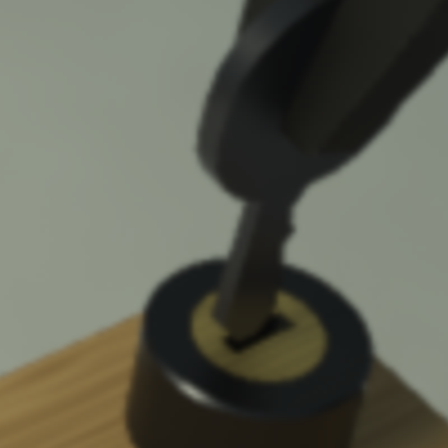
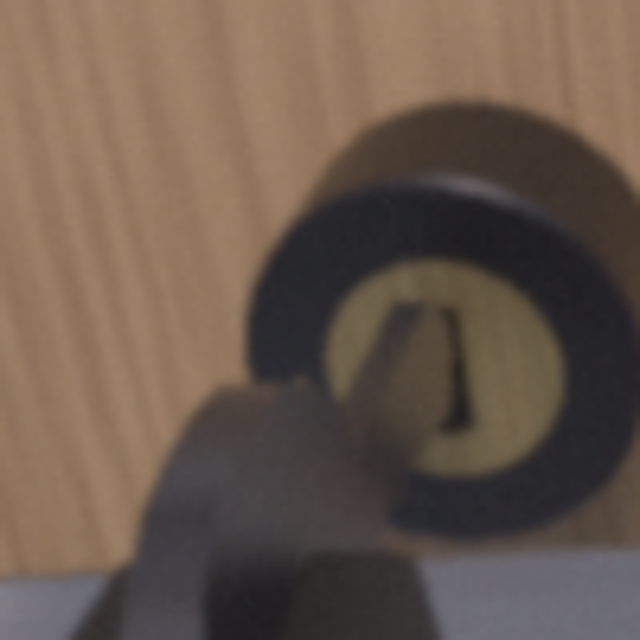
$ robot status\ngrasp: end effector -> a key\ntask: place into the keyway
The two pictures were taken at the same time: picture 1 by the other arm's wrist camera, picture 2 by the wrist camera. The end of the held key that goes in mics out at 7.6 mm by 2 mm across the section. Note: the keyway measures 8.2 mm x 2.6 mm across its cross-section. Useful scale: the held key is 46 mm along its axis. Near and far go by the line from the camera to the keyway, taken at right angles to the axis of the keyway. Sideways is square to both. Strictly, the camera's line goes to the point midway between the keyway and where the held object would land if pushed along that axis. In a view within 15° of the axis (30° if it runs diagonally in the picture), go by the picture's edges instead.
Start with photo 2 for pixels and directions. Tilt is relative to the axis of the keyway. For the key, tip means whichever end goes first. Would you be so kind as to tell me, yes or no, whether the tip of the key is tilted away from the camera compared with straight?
No
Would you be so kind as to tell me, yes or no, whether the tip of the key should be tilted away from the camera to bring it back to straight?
Yes
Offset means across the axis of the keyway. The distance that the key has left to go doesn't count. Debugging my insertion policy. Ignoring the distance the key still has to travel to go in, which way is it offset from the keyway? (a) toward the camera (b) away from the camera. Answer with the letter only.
a
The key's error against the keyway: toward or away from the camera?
Toward
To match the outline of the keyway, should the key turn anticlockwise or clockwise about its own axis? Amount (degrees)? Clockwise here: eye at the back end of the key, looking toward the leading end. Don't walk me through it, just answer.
Anticlockwise, 1.1°
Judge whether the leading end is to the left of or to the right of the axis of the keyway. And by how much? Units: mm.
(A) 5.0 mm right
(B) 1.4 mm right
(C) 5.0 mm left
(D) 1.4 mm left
D
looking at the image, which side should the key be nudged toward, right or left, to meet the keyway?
right
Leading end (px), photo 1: (239,331)
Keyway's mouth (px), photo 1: (258,332)
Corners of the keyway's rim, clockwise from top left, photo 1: (219,339), (280,310), (297,326), (236,355)
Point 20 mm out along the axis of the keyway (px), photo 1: (291,189)
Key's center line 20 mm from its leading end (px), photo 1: (283,186)
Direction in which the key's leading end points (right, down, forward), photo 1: [-0.09, 0.75, 0.65]
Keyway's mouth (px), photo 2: (445,371)
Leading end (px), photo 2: (432,337)
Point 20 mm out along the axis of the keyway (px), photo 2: (371,538)
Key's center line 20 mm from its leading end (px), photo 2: (349,522)
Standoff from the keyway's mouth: 1.6 mm
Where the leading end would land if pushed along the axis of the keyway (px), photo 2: (437,325)
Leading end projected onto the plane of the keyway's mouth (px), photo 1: (236,342)
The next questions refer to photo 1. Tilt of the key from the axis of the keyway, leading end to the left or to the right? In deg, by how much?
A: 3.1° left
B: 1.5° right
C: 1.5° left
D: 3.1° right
A
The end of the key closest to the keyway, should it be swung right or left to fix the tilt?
It should be swung right.
